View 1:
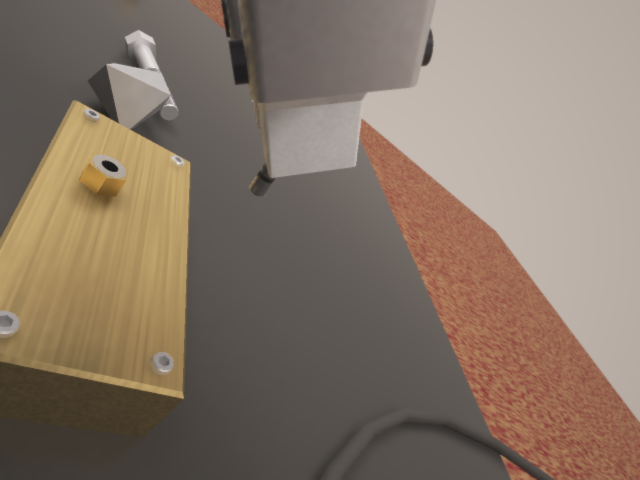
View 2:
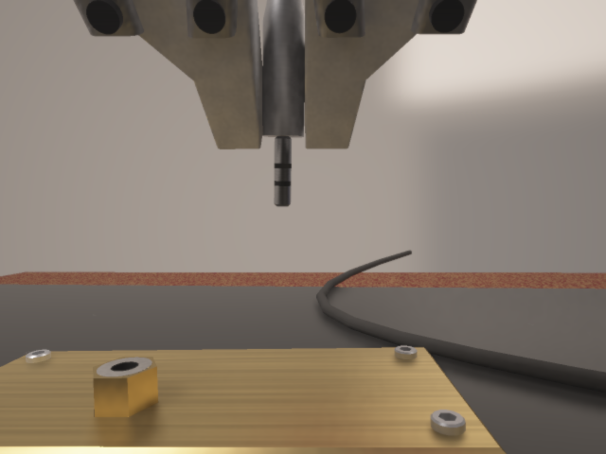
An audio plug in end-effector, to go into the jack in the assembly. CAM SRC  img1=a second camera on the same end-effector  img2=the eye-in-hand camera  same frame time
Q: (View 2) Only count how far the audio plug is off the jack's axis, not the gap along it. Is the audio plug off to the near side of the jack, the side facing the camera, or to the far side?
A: far

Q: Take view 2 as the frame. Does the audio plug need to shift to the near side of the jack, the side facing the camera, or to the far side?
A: near

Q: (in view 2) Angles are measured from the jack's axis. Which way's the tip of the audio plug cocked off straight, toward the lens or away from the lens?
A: Away

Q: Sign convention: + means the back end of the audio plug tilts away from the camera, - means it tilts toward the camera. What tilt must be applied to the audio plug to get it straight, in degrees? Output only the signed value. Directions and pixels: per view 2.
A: +8
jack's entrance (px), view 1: [110, 166]
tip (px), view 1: [255, 192]
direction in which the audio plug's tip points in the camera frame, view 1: [-0.56, 0.66, 0.50]
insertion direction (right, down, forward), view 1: [-0.64, 0.65, 0.40]
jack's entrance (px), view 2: [124, 366]
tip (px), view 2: [282, 206]
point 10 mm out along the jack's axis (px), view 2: [122, 302]
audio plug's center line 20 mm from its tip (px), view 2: [283, 105]
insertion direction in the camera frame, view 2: [0.03, 1.00, 0.04]
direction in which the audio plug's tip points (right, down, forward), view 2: [-0.02, 0.99, 0.16]
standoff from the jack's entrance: 24.4 mm
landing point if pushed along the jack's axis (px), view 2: [285, 324]
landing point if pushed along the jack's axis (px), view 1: [193, 265]

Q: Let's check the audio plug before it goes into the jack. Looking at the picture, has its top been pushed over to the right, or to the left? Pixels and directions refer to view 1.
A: Left

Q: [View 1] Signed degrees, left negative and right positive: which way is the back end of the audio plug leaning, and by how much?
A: -6°

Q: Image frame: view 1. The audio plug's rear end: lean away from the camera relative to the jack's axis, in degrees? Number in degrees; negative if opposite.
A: -5

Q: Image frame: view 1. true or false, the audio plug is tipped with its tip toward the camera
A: false
